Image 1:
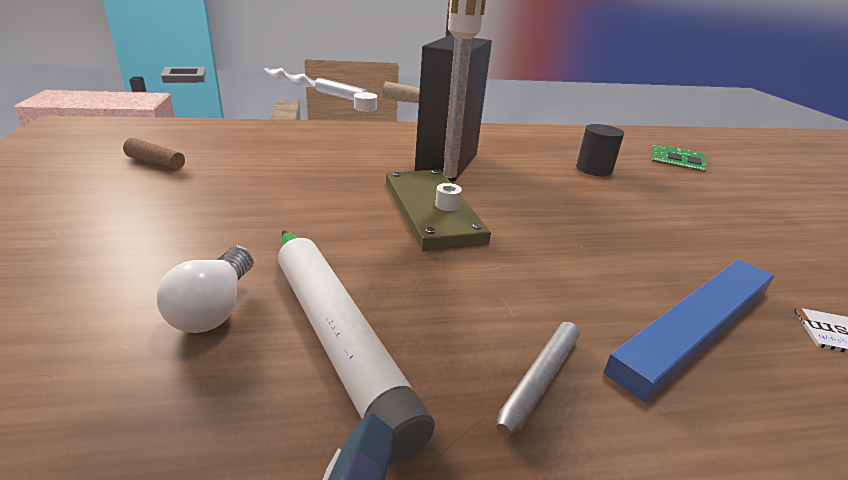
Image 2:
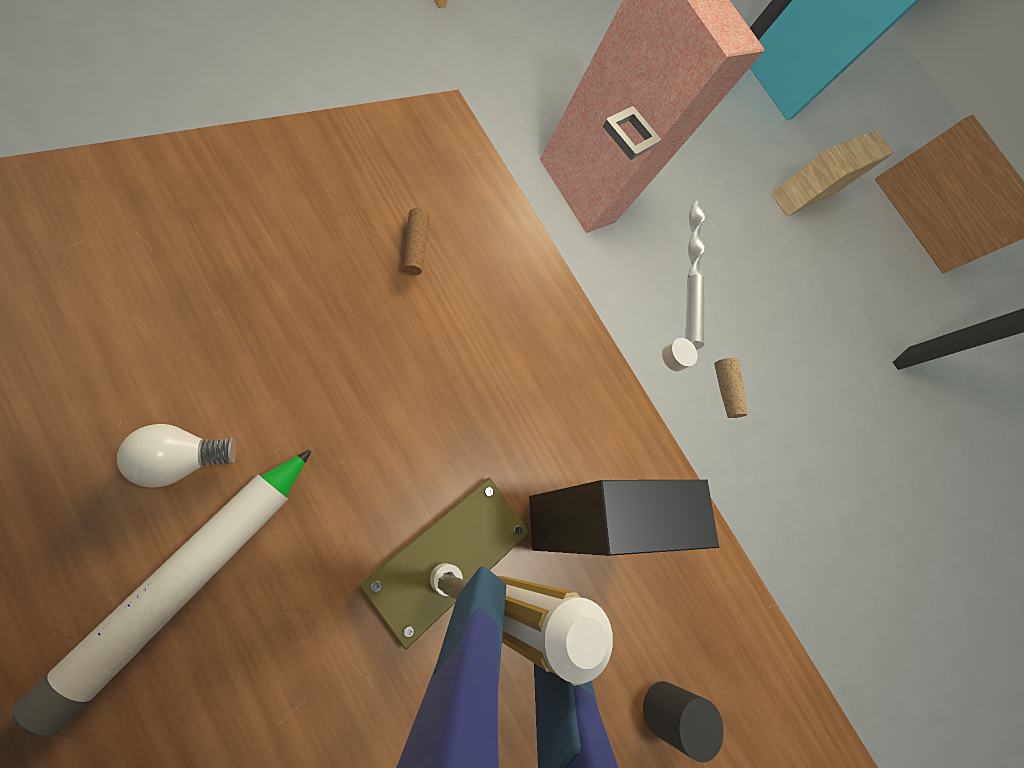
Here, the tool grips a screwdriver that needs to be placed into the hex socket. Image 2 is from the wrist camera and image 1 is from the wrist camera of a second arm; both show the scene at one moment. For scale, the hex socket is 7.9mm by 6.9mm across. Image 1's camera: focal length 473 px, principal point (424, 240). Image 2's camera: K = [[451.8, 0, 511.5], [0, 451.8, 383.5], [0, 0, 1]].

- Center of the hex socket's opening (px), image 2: (448, 580)
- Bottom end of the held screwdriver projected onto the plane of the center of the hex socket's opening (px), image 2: (441, 581)
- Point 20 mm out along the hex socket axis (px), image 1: (452, 153)
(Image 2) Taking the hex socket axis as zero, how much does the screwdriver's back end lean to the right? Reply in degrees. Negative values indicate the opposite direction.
0
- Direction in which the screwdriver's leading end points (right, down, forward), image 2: [-0.33, 0.31, 0.89]
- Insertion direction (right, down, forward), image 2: [-0.34, 0.30, 0.89]
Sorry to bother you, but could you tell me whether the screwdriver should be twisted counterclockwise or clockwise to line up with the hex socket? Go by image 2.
Clockwise
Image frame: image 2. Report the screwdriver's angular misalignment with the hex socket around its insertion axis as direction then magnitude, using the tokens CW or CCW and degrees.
CCW 16
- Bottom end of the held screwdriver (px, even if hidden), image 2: (445, 583)
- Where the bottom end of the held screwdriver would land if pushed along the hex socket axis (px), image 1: (448, 191)
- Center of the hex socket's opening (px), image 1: (449, 188)
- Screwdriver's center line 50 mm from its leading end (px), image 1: (459, 77)
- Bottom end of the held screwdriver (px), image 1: (449, 175)
